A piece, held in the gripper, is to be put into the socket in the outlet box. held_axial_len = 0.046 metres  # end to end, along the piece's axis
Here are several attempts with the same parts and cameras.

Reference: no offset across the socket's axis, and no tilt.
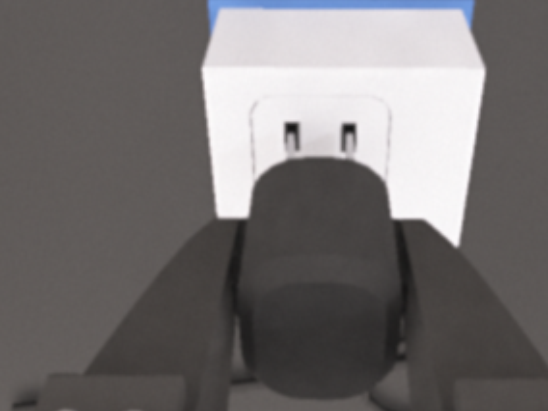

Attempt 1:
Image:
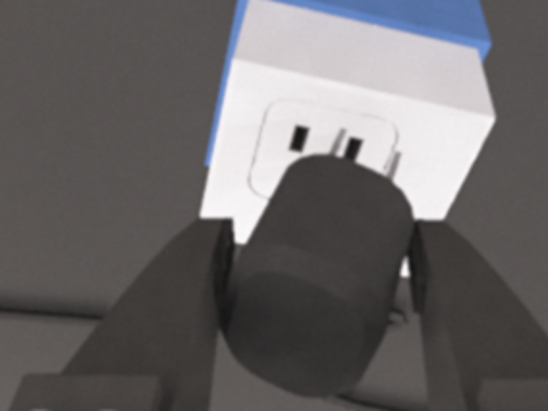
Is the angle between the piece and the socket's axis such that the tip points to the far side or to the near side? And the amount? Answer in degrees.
4° to the far side
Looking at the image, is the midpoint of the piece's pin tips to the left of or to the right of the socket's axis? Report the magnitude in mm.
9.3 mm right
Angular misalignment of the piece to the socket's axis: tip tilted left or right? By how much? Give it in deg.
15° right
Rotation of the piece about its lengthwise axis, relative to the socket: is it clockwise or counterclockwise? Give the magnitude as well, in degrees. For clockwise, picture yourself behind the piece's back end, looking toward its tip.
0°
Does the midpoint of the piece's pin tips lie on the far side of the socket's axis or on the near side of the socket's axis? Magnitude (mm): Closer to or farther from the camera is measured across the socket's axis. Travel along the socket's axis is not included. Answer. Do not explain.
5.4 mm to the near side
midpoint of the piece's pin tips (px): [361, 165]
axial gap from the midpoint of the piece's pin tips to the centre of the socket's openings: 6.6 mm

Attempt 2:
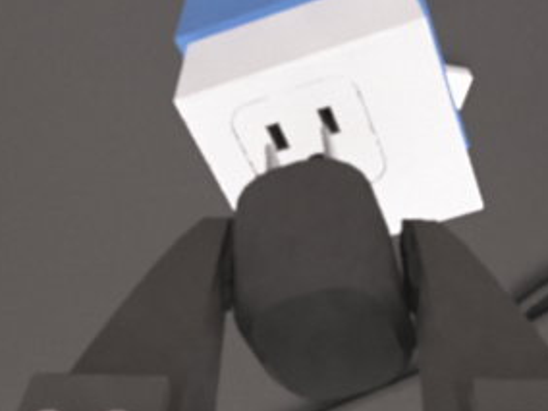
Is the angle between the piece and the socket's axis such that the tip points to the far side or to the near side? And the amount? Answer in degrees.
4° to the near side
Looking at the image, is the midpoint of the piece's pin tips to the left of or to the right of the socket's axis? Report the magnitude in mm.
1.0 mm left
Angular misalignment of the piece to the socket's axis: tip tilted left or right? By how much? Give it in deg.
2° left
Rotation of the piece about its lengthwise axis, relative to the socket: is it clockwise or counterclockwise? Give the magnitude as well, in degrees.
1° clockwise
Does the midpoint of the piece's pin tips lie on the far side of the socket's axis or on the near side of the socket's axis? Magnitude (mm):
3.2 mm to the near side
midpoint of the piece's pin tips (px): [307, 159]
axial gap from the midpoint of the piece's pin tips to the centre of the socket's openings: 9.3 mm

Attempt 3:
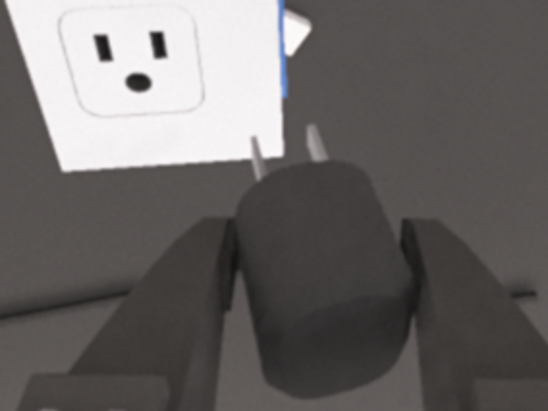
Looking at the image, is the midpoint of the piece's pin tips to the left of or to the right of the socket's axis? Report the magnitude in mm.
34.7 mm right
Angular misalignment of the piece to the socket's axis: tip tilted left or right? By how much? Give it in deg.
9° left
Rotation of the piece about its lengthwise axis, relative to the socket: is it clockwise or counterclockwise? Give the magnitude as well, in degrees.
0°
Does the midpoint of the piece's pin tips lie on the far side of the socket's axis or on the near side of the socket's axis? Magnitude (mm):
4.3 mm to the far side
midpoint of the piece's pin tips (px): [283, 155]
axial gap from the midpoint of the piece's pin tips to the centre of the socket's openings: 24.6 mm

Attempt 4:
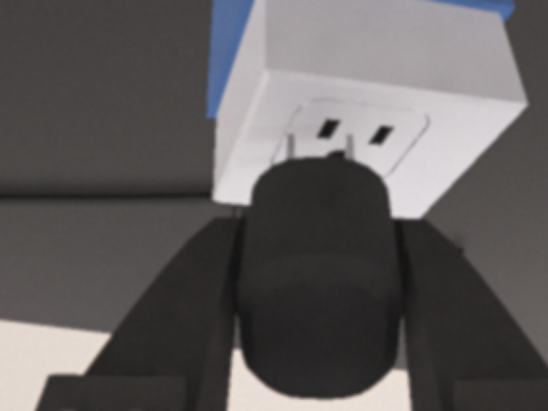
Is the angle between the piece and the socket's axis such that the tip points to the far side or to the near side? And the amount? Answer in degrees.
21° to the far side
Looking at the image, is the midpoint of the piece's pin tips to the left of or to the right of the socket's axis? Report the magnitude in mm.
6.5 mm left
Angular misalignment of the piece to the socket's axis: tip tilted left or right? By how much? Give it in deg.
2° right
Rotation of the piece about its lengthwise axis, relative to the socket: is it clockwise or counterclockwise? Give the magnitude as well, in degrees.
16° counterclockwise
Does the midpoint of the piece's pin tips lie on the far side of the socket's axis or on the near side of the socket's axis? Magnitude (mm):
2.5 mm to the near side
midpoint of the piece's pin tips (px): [320, 162]
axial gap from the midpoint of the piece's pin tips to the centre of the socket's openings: 5.6 mm

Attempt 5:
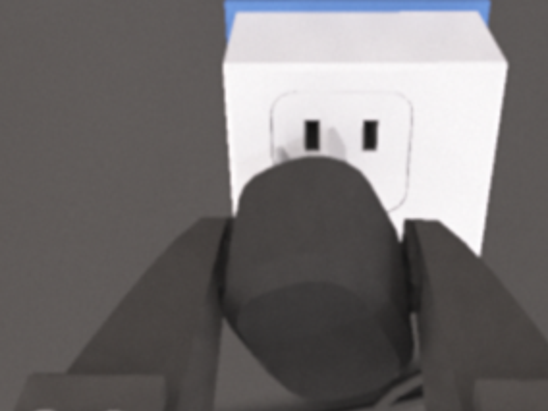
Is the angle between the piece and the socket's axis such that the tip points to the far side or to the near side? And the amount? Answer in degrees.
4° to the near side
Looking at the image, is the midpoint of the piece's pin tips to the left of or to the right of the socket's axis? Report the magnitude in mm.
4.6 mm left
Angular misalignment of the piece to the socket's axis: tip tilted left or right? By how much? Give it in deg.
1° right
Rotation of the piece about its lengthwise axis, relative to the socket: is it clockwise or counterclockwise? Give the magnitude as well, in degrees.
25° counterclockwise
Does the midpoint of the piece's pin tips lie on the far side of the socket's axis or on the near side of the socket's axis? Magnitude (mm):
1.2 mm to the far side
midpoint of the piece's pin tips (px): [320, 162]
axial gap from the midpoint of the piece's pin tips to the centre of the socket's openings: 0.6 mm

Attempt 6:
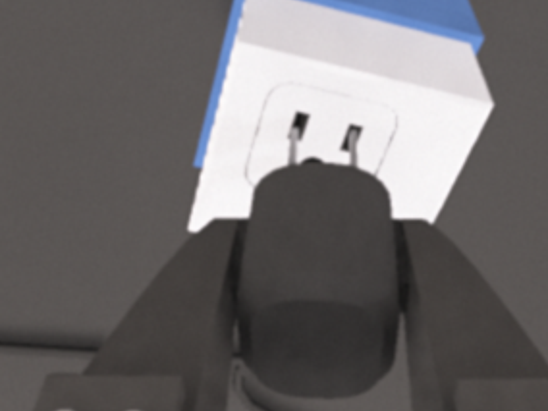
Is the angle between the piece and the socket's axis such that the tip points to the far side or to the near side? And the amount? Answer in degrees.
6° to the near side
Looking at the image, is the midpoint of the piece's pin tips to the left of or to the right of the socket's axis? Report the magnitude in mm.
1.0 mm right
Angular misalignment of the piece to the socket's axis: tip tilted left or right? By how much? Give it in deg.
1° right
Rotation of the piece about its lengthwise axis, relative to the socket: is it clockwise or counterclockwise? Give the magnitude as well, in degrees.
16° counterclockwise
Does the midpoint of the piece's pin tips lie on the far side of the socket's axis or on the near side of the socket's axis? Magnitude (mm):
4.4 mm to the near side
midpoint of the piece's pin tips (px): [323, 155]
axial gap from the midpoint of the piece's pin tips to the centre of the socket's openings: 7.5 mm

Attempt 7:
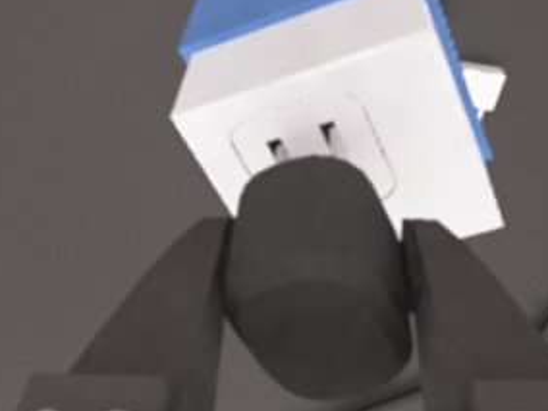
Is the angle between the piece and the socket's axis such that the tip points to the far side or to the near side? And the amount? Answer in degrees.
0°
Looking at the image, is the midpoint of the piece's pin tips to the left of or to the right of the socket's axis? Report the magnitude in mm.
1.4 mm right
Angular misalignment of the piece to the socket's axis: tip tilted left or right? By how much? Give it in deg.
0°
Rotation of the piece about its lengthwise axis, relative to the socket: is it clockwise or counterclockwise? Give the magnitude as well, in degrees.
1° counterclockwise
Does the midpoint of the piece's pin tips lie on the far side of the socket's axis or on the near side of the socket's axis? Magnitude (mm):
0.9 mm to the near side
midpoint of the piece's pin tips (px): [321, 162]
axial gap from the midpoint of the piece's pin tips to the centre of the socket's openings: 1.4 mm
